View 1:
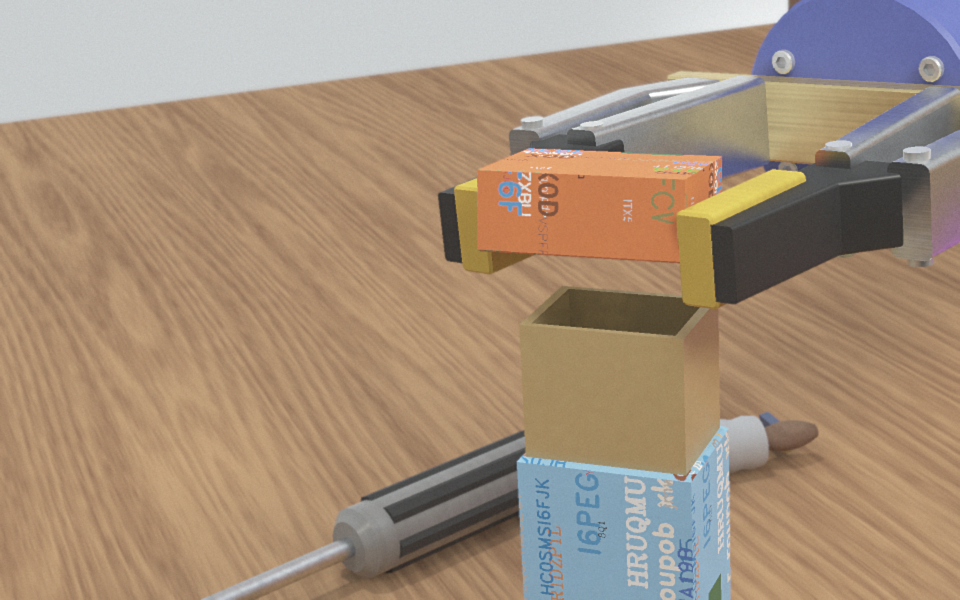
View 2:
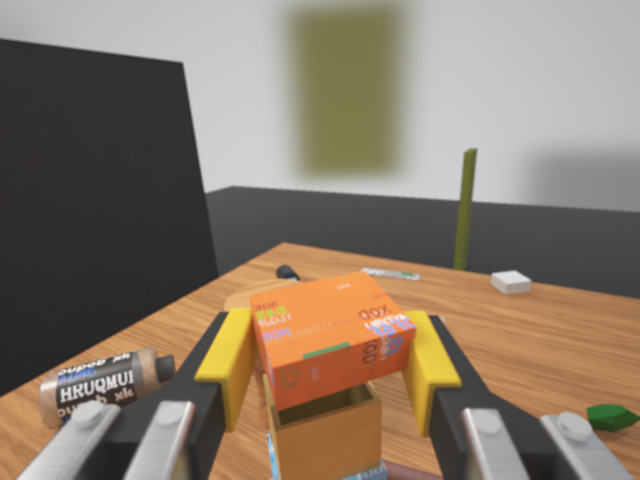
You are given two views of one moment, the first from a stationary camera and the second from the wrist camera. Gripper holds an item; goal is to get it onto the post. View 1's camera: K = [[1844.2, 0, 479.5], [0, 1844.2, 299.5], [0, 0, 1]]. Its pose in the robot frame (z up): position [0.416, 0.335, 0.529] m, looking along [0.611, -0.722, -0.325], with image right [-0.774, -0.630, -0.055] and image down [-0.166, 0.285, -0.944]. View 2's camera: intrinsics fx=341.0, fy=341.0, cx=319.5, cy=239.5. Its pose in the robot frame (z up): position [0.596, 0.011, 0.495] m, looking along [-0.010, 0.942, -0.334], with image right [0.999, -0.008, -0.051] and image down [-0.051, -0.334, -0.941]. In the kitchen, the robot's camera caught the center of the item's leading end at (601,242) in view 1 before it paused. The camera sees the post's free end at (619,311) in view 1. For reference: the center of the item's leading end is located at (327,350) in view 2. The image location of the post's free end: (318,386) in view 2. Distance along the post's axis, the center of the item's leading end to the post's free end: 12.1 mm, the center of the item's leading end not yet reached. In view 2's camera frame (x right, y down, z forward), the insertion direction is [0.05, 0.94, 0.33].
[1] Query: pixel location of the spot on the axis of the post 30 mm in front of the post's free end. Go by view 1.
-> (614,143)

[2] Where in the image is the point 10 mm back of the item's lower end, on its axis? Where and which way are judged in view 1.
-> (602,185)

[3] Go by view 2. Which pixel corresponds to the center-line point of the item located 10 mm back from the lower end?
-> (327,321)

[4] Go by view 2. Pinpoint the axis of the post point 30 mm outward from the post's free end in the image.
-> (312,294)

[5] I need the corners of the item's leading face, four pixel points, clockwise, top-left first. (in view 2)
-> (254,334), (362,306), (410,368), (277,412)

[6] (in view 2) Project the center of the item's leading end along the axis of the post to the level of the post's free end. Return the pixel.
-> (329,385)

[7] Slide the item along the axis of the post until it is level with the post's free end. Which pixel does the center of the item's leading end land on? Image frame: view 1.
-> (604,309)

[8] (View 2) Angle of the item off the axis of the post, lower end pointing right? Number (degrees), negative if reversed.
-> -1.9

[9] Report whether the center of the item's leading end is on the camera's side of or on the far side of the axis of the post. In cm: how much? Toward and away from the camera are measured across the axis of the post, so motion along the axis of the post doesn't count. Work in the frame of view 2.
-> 0.0 cm

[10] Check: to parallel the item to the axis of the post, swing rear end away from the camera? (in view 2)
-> Yes

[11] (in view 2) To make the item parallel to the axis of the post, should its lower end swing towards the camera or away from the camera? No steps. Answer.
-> Towards

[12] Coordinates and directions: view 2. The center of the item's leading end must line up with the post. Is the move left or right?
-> Left

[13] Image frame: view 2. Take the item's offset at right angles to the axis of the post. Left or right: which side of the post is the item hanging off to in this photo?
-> right

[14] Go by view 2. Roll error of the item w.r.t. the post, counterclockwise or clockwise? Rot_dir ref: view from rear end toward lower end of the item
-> Counterclockwise

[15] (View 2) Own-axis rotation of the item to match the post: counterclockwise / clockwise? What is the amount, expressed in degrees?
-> 3.0° clockwise

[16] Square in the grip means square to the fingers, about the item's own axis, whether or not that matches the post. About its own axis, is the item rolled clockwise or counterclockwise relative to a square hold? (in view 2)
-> Counterclockwise

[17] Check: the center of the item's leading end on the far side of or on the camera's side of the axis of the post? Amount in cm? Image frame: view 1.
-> 0.1 cm to the far side
